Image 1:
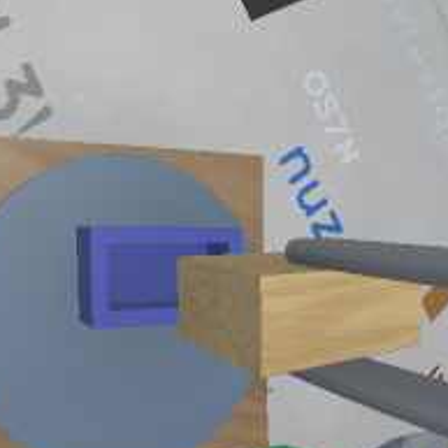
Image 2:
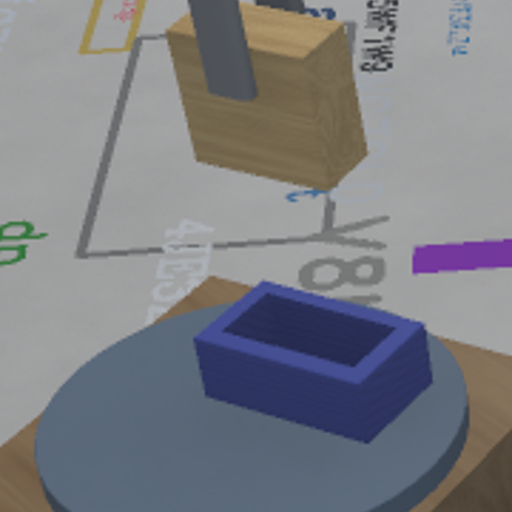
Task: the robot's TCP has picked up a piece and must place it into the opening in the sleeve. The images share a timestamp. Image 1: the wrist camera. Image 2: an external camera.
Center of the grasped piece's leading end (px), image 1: (253, 290)
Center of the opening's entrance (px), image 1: (170, 275)
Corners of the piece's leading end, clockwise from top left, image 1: (177, 256), (319, 249), (319, 317), (178, 335)
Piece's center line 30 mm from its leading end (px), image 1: (325, 309)
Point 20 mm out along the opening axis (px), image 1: (195, 280)
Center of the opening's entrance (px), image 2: (308, 329)
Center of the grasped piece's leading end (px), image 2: (282, 159)
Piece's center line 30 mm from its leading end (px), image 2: (260, 56)
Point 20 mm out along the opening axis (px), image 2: (297, 266)
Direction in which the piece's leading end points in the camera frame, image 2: [0.08, 0.75, 0.66]
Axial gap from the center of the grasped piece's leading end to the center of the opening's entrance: 53 mm
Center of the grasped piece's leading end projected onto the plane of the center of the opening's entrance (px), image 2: (311, 330)
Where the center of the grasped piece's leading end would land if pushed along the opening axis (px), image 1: (173, 275)
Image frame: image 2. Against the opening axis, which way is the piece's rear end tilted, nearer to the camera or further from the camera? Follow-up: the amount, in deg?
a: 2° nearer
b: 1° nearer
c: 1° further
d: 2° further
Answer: a
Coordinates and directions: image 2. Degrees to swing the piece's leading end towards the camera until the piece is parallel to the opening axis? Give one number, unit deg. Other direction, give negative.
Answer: 2
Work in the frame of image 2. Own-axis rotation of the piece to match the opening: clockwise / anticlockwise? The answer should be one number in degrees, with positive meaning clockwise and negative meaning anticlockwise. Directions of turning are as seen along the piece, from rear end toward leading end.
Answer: 1
